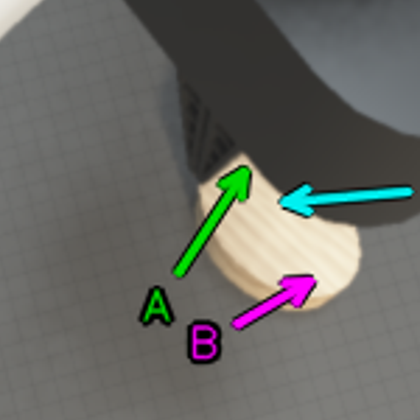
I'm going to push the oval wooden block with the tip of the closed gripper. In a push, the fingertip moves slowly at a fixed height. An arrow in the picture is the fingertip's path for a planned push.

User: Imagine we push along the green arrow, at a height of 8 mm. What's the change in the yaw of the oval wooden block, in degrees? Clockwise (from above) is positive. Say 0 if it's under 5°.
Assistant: 44
